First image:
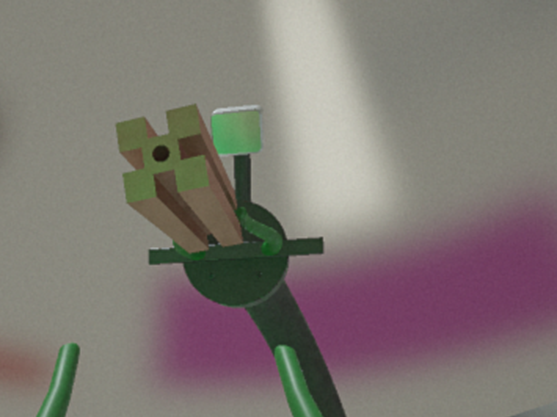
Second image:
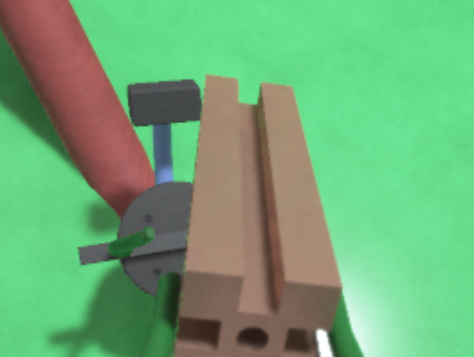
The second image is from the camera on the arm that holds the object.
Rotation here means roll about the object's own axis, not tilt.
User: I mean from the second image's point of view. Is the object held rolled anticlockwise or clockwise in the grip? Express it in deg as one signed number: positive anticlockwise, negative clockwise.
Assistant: -7
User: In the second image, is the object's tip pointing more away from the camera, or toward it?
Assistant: away
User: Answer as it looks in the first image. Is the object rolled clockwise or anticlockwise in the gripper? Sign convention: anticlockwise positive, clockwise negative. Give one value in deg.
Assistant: 7
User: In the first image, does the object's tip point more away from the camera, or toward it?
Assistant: toward
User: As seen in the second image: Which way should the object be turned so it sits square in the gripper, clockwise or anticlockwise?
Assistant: anticlockwise
